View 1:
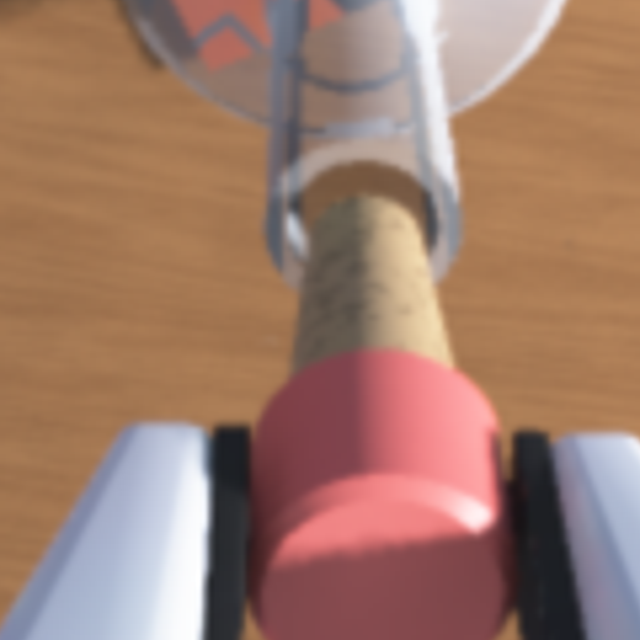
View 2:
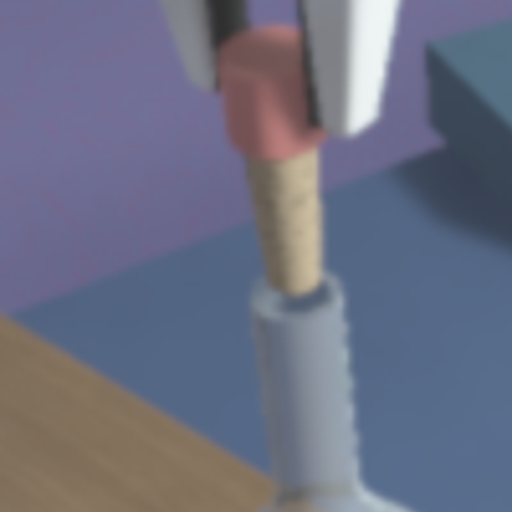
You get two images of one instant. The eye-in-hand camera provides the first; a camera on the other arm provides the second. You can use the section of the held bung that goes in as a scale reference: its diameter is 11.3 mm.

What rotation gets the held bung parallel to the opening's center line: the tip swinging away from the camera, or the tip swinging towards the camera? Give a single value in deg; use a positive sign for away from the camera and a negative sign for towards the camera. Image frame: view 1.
0
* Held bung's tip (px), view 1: (364, 246)
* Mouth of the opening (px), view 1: (363, 228)
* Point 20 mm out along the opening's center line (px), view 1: (371, 366)
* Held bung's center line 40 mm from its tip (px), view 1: (381, 571)
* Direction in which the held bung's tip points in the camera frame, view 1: [0.01, -0.45, 0.89]
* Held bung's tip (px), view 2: (293, 278)
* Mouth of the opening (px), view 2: (295, 293)
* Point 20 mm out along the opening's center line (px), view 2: (284, 191)
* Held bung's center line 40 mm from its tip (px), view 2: (270, 62)
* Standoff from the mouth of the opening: 0.30 cm
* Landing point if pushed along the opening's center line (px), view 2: (295, 293)
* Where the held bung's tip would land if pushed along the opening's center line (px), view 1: (363, 228)
